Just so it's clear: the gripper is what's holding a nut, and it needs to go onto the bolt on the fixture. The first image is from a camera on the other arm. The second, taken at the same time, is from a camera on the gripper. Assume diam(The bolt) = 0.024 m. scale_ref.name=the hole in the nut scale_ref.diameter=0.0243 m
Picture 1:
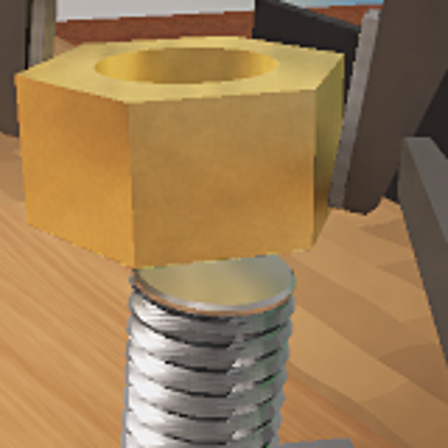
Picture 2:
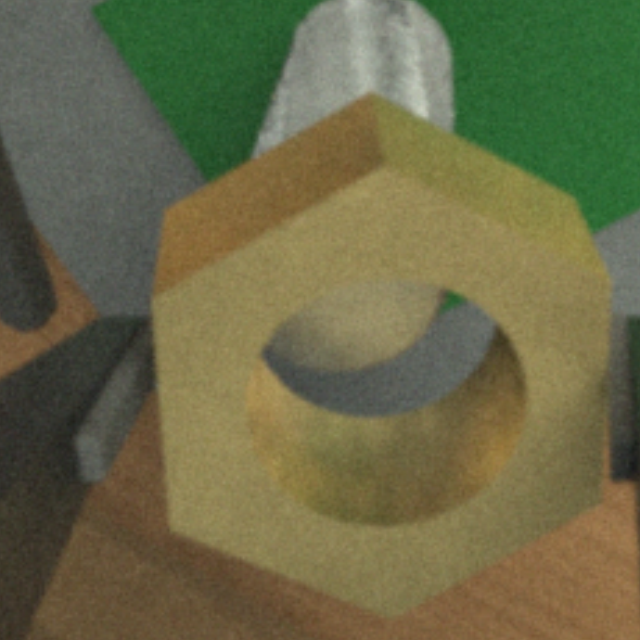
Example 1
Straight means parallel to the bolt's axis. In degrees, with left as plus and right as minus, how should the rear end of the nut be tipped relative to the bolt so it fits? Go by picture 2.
+6°
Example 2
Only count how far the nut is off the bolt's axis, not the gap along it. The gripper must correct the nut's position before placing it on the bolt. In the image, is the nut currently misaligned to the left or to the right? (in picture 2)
To the right
